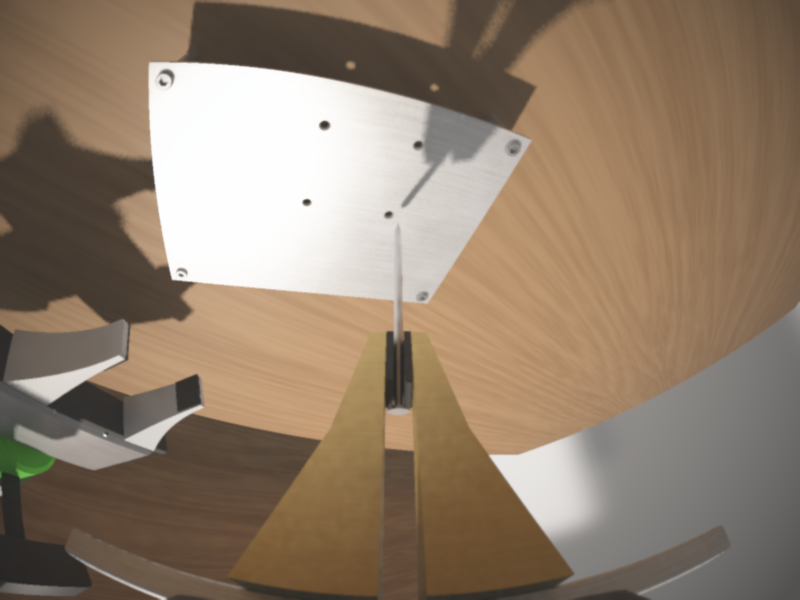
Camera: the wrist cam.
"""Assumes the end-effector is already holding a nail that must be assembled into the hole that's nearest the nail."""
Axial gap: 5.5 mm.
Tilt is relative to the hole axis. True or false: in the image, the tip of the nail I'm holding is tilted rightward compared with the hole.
True
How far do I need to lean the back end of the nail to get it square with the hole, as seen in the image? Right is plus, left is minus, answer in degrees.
8°
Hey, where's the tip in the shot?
[397, 223]
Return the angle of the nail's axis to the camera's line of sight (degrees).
43 degrees
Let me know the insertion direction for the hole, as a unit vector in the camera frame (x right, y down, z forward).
[-0.13, -0.80, 0.59]
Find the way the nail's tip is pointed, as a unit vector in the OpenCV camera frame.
[0.00, -0.82, 0.57]
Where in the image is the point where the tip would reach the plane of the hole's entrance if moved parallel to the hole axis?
[395, 214]
